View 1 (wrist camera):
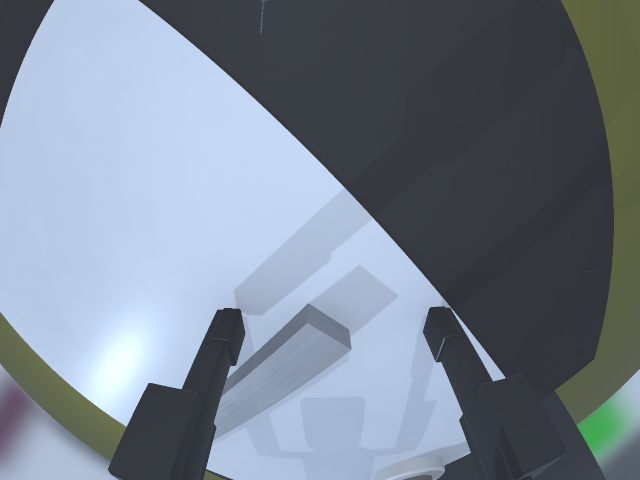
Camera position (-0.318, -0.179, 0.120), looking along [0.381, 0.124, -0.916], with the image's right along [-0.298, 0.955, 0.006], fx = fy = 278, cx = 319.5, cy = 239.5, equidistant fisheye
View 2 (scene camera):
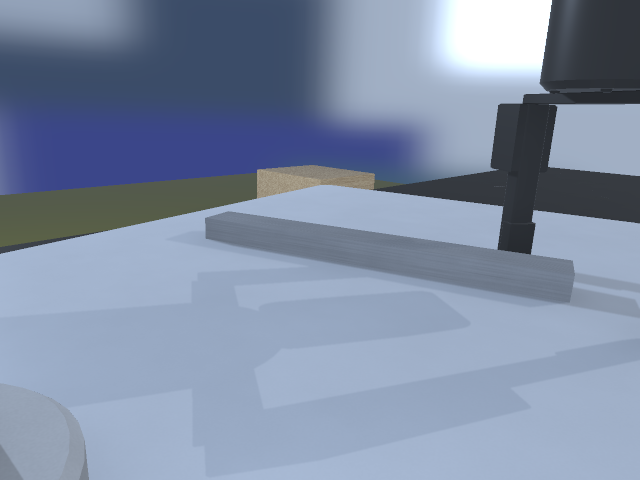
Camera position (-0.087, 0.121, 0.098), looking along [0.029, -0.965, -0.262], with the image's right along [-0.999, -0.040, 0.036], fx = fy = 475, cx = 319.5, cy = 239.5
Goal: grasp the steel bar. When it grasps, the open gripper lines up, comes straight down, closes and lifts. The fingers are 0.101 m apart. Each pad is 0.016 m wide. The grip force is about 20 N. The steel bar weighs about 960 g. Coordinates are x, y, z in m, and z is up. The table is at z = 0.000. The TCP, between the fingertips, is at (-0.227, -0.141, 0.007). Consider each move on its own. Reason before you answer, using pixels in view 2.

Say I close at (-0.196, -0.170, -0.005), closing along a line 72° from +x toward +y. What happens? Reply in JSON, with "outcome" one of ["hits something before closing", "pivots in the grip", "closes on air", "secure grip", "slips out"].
Open fingertips: (501, 312) and (502, 261)
Their height above the table: -0.005 m
Way in: a finger hits the table at (516, 254).
Answer: {"outcome": "hits something before closing"}

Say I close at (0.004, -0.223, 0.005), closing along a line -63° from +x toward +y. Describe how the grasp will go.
Open fingertips: (200, 219) and (230, 251)
Their height above the table: 0.005 m
Way in: clear.
The fingers overlap it by 0.011 m from their tips.
They meet a corner or a slope.
That's too steep for friction to hold.
Answer: It slips out as the fingers close.

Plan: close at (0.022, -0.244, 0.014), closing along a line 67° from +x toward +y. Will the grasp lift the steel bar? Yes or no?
Open fingertips: (150, 227) and (234, 205)
Their height above the table: 0.014 m
Way in: clear.
Between the pads: nothing. They close 0.008 m to the side of it.
Answer: No

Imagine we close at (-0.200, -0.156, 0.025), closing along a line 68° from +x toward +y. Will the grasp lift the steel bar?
Open fingertips: (519, 268) and (526, 228)
Their height above the table: 0.025 m
Way in: clear.
Between the pads: nothing. They close 0.009 m short of it.
Answer: No.

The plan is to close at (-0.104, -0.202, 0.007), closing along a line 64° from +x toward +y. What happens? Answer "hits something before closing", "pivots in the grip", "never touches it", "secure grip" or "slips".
Open fingertips: (324, 263) and (383, 231)
Their height above the table: 0.007 m
Way in: clear.
The fingers overlap it by 0.009 m from their tips.
Width at the pads: 0.029 m
Once gripped, the pads press on it head-on.
Weight: about 960 g
Center of mass: (366, 248), 0.010 m horizontally from the middle of where it's gripped
The pads can hold that.
Answer: secure grip
